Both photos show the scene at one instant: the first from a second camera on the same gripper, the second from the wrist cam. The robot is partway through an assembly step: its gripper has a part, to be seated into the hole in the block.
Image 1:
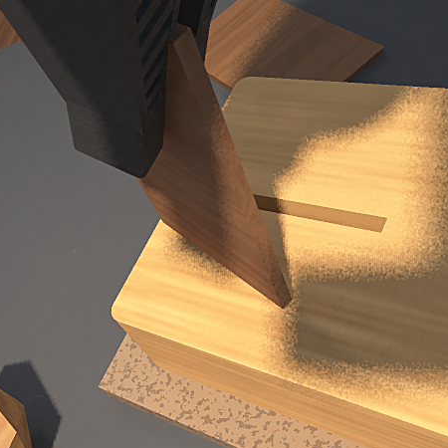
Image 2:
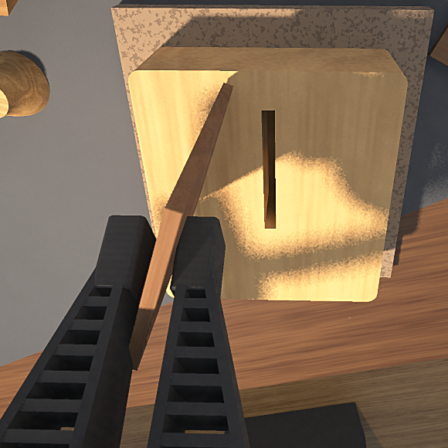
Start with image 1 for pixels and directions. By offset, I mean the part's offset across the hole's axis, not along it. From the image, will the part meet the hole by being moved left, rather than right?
No
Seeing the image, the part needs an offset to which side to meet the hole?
The right
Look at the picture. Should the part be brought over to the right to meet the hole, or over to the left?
right
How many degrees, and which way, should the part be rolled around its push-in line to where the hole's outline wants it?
20° counterclockwise.
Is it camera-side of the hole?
Yes.
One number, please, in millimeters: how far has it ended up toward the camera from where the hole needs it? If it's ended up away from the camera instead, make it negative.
+9 mm
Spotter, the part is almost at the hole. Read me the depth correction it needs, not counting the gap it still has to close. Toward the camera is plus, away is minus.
-9 mm
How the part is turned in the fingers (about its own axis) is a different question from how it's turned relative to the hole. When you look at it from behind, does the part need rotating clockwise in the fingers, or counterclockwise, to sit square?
counterclockwise
